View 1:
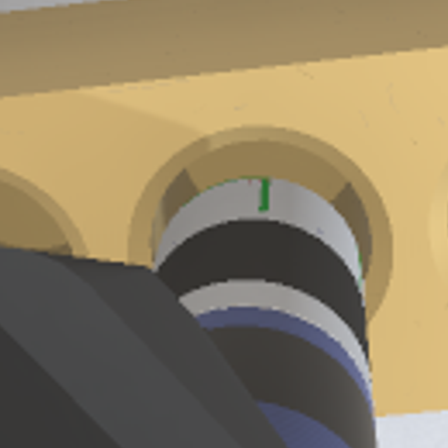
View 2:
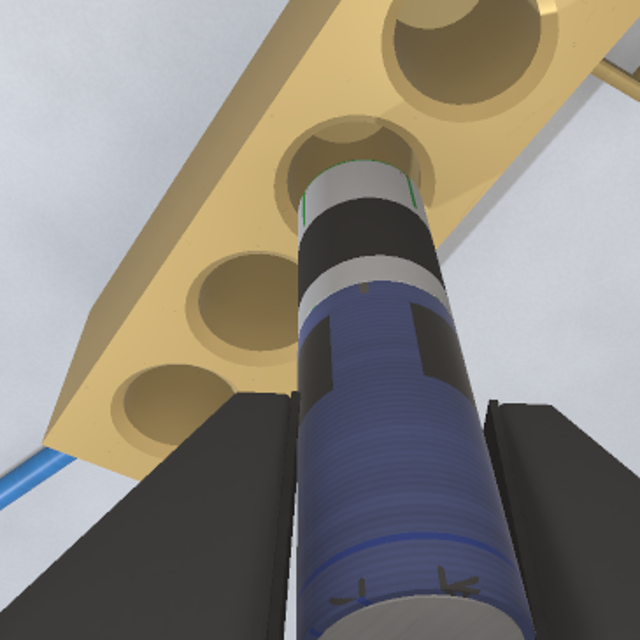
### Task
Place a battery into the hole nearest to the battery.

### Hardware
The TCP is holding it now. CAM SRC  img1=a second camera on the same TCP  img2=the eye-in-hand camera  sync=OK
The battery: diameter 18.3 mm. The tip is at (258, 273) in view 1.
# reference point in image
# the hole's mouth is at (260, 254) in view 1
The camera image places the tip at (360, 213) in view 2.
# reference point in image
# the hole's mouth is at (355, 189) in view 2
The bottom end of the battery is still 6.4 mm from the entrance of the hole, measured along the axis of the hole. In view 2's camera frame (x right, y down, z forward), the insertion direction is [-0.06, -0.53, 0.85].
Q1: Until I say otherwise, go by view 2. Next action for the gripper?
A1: It's lined up and straight, so push it straight in.

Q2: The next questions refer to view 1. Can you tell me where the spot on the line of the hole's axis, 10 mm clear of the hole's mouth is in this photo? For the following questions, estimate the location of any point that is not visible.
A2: (256, 295)

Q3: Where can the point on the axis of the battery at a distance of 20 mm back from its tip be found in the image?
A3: (250, 370)

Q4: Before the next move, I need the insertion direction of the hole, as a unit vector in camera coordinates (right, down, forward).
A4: [0.03, -0.39, 0.92]

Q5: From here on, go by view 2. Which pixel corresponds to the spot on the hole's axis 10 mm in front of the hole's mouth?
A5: (359, 224)

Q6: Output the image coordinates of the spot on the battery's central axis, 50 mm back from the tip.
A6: (396, 497)

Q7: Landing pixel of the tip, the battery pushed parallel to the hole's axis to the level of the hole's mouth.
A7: (358, 191)

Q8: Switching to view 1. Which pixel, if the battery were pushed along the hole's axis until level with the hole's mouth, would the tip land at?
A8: (260, 247)
